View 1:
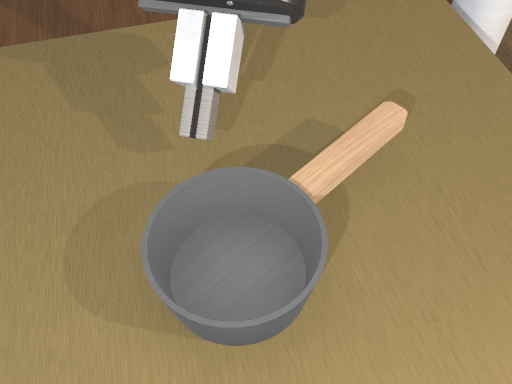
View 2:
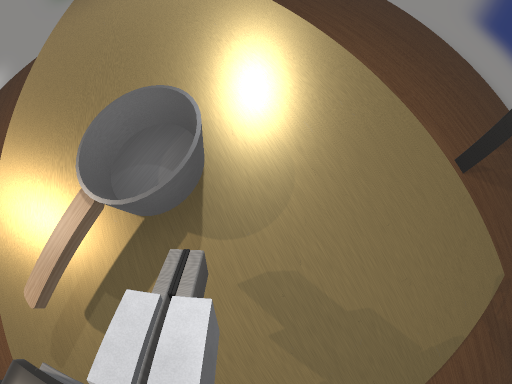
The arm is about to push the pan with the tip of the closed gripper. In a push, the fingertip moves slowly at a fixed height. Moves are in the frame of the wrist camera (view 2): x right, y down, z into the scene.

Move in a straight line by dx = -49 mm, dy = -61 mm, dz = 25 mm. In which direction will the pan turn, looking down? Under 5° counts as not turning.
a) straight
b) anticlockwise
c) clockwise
a

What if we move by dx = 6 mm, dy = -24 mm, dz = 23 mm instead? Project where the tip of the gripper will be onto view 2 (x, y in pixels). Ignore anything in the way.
(205, 220)

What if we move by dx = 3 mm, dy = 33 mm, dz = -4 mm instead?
(196, 308)
